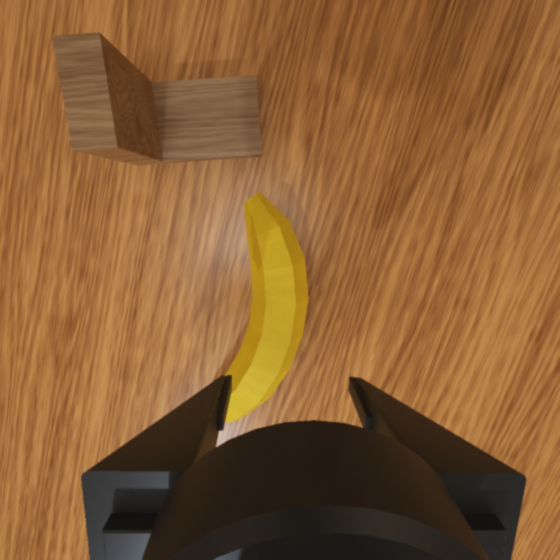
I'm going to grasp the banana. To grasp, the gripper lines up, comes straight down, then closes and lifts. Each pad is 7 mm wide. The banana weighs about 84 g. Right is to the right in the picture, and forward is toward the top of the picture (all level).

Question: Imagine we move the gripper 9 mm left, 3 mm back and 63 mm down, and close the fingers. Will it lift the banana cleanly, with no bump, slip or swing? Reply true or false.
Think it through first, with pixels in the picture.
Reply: Open fingertips: (228, 338) and (315, 339)
Their height above the table: 7 mm
Way in: clear.
The fingers overlap it by 22 mm from their tips.
Width at the pads: 36 mm
Once gripped, the pads press on it about 15° from head-on.
Weight: about 84 g
Center of mass: (264, 326), 12 mm horizontally from the middle of where it's gripped
The pads can hold that.
Answer: true

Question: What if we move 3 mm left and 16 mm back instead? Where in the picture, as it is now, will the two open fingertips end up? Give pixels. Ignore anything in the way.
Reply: (227, 413) and (341, 414)

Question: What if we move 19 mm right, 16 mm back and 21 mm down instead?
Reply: (272, 389) and (374, 390)
